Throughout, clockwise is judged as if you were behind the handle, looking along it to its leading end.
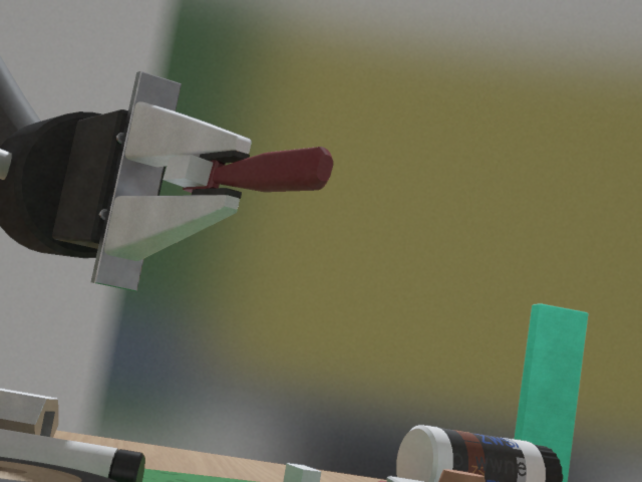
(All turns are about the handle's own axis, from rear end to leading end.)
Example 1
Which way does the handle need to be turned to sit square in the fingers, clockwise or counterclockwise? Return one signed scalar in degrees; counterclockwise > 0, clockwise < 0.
-4

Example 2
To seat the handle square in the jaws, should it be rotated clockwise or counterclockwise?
clockwise
